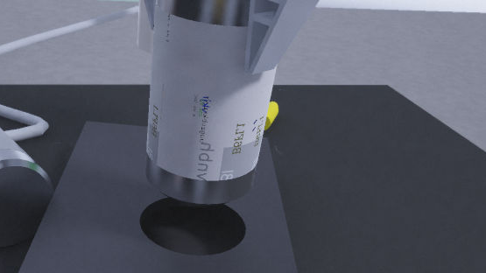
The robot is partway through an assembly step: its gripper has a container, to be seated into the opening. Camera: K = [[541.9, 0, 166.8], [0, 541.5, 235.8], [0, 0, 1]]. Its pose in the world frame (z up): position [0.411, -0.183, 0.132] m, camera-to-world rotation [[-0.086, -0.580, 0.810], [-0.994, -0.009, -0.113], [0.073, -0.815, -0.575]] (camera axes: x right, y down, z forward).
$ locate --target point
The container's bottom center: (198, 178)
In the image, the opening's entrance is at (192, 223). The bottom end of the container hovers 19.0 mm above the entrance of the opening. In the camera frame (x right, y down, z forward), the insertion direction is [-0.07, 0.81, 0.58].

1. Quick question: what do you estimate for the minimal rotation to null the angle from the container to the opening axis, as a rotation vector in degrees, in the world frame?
[0, 2, 0]
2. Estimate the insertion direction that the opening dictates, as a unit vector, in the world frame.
[0.00, 0.00, -1.00]
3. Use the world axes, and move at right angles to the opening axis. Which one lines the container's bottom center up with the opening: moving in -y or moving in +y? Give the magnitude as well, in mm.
0 mm
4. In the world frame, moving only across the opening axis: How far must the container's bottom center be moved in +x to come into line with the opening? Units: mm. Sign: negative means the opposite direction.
0
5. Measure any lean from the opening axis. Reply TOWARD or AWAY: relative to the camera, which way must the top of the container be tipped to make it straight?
AWAY
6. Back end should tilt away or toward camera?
away
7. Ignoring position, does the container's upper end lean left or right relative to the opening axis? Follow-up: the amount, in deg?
right, 0.5°
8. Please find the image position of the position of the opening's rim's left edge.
(140, 216)
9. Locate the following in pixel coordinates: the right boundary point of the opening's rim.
(245, 229)
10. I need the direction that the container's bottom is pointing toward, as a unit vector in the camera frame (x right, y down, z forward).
[-0.08, 0.80, 0.60]
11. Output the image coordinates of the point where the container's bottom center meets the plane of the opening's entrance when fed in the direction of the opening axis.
(193, 223)
